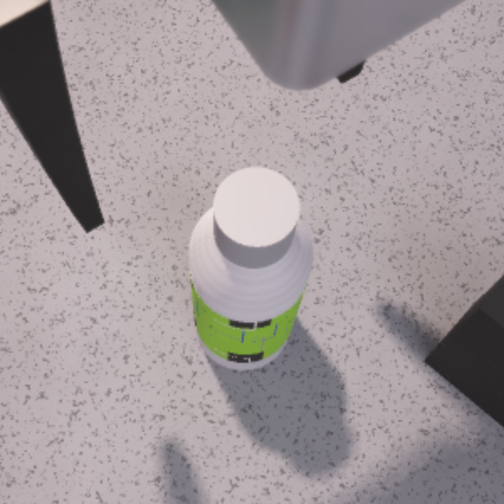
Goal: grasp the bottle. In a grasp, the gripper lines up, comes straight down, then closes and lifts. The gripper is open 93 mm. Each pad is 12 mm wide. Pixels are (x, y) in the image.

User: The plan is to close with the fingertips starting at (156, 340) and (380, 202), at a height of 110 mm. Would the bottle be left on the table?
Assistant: Yes
